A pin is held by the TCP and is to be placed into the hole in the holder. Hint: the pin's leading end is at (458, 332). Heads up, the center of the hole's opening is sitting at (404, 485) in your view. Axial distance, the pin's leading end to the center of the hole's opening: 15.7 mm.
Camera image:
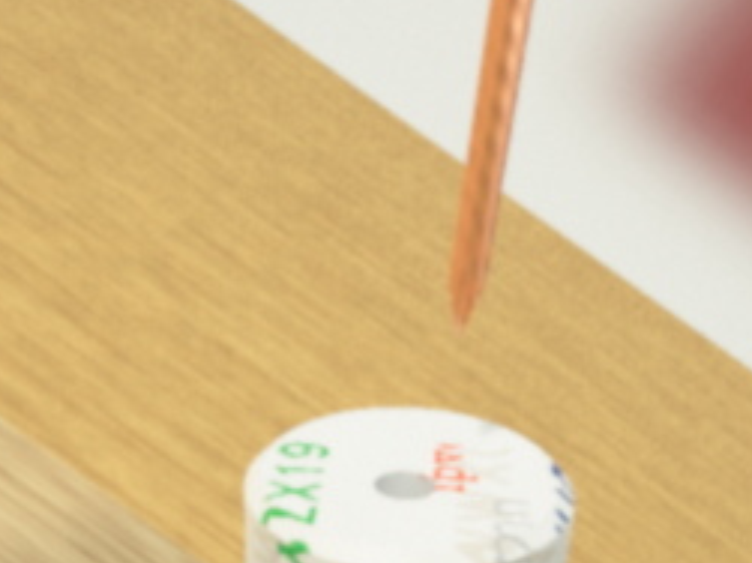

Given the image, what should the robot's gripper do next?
Swing the pin's tail end 4 degrees to the left and 6 degrees away from the viewer, pivoting on its tip. Shift the pin 3.7 mm to the left and 1.5 mm away from the viewer. Then push it straight in.

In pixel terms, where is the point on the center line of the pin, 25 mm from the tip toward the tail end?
(508, 24)

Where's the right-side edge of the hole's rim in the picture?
(436, 487)

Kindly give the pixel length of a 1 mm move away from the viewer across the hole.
5.3

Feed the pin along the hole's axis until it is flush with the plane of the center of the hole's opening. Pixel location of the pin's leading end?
(445, 496)

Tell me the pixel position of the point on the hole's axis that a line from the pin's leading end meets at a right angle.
(414, 323)

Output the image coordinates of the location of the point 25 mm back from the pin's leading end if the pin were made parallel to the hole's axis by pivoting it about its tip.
(483, 16)
